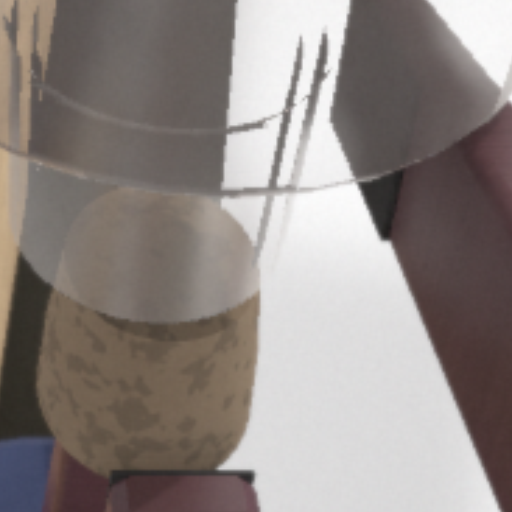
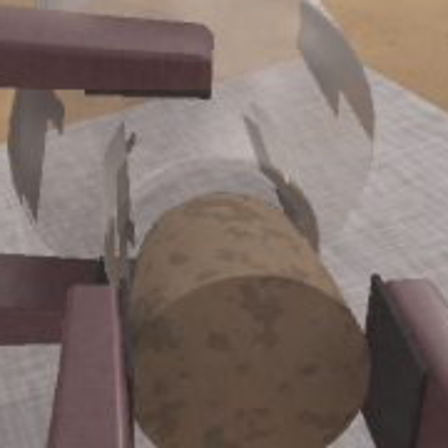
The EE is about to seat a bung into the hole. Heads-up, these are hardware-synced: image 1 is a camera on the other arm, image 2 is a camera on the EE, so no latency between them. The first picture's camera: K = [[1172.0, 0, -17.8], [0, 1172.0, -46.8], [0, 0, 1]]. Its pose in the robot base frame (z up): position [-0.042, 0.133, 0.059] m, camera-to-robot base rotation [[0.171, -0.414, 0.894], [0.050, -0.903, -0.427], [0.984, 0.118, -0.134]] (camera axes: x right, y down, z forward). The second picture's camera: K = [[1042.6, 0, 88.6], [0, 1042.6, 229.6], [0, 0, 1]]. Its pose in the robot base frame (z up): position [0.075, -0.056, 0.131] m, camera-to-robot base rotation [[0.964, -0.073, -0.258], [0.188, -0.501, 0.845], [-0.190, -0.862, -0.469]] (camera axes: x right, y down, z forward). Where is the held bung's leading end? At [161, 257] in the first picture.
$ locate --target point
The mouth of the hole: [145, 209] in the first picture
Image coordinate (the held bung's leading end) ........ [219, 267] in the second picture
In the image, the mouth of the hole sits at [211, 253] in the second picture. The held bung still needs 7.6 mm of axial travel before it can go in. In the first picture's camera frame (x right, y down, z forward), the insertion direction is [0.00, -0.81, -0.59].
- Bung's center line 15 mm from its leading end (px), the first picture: [149, 343]
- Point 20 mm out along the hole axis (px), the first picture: [130, 332]
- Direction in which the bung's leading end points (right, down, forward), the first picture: [0.00, -0.80, -0.60]
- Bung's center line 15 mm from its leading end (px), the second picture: [237, 335]
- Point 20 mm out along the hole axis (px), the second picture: [229, 340]
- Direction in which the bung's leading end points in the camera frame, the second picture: [-0.01, -0.46, 0.89]
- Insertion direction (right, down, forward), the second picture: [0.01, -0.46, 0.89]
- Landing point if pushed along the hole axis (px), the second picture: [213, 237]
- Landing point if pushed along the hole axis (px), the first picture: [168, 208]

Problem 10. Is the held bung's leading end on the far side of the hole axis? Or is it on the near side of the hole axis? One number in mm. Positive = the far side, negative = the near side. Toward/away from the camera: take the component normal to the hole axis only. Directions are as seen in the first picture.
1

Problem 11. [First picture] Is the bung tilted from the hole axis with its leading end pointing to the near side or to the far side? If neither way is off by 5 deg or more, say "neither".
neither

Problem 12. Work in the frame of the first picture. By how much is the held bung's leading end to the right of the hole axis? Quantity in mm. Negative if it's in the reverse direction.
2

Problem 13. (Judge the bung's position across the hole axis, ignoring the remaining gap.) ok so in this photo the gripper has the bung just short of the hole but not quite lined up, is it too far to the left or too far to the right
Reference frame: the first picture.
too far to the right

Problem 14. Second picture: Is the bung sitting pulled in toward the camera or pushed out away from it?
Pulled in toward the camera, 2 mm.
